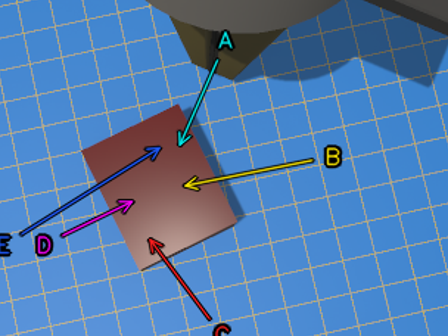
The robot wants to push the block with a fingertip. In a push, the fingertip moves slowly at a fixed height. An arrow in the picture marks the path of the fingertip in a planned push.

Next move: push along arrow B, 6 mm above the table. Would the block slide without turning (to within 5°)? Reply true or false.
true
